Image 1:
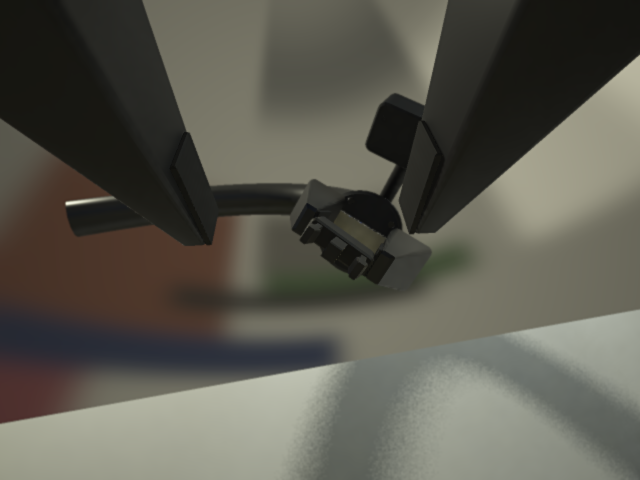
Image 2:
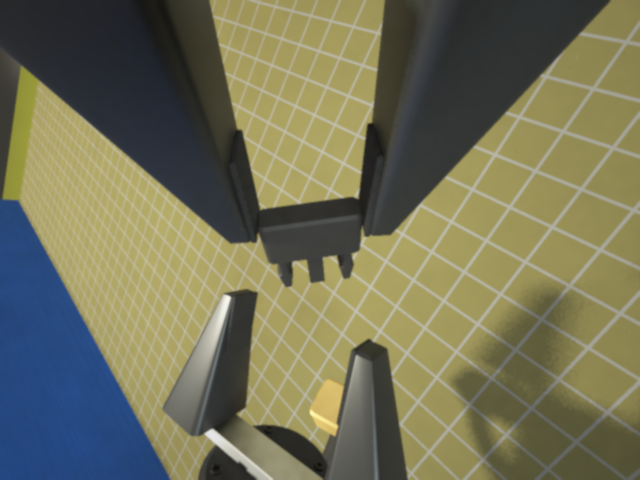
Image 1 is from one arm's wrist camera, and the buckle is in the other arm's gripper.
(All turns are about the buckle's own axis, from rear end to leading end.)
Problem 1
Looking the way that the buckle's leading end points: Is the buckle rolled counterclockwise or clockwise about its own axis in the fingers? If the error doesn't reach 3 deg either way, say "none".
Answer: Counterclockwise
